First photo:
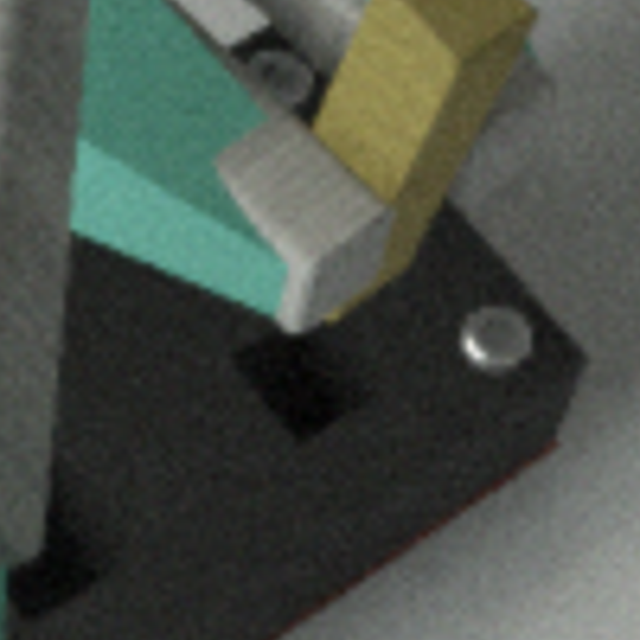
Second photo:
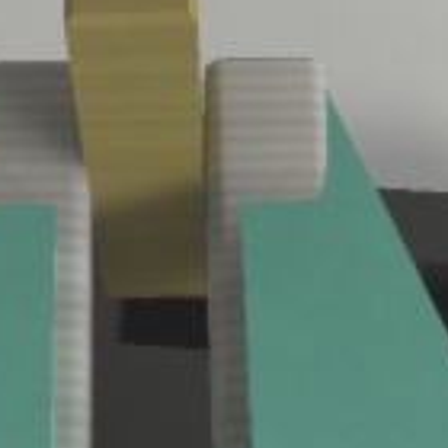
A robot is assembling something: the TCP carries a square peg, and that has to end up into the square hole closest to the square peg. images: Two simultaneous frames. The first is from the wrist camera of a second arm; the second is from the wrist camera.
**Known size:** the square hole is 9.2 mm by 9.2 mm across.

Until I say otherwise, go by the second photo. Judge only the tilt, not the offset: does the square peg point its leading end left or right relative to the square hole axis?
Right
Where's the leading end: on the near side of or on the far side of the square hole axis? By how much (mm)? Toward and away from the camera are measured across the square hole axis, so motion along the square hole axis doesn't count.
Near side, 1.7 mm
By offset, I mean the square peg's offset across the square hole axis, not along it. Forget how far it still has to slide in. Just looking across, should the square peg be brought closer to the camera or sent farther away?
farther away
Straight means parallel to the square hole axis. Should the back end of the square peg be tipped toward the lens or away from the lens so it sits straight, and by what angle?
Toward the lens, 5°
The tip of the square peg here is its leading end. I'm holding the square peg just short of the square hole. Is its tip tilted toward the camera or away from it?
Toward the camera.
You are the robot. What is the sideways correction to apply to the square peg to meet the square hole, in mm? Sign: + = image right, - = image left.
+1.1 mm
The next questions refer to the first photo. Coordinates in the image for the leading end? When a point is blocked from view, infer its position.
(331, 260)
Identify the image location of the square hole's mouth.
(310, 371)
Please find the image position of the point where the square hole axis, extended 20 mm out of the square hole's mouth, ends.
(348, 243)
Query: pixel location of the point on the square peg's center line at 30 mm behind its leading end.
(429, 60)
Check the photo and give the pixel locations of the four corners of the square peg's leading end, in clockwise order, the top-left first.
(266, 251), (334, 202), (395, 268), (328, 318)
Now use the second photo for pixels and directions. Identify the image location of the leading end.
(156, 253)
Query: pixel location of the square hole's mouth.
(170, 297)
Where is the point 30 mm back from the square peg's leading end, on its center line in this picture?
(137, 42)
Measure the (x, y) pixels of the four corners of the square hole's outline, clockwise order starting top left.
(122, 244), (225, 251), (219, 350), (112, 343)
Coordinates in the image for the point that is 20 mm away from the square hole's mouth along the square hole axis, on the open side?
(169, 203)
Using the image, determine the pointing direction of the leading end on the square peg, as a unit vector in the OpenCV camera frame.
[0.04, 0.52, 0.85]
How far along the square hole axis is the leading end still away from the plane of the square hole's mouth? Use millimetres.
14.0 mm
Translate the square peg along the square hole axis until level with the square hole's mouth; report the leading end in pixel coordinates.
(158, 315)
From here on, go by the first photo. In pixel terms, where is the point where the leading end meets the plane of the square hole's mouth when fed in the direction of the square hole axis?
(305, 349)
